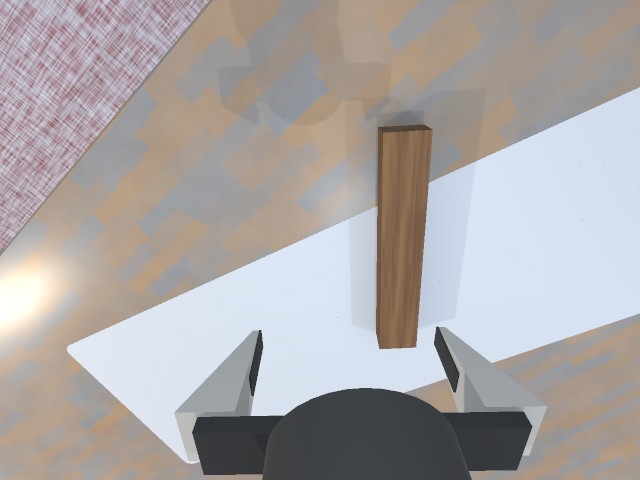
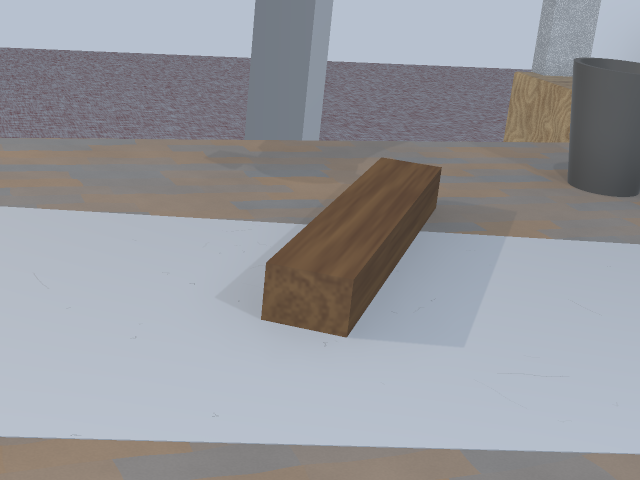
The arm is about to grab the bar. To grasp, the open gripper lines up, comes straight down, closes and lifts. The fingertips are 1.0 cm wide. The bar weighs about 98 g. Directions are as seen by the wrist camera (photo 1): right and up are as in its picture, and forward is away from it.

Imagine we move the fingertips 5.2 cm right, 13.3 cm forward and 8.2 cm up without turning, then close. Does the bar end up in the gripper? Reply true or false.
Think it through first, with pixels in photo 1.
Open fingertips: [354, 189] and [447, 187]
Their height above the table: 0.8 cm
Way in: clear.
The fingers overlap it by 1.6 cm from their tips.
Width at the pads: 3.4 cm
Once gripped, the pads press on it head-on.
Weight: about 98 g
Center of mass: [399, 249], 5.3 cm horizontally from the middle of where it's gripped
The pads can hold that.
Answer: true
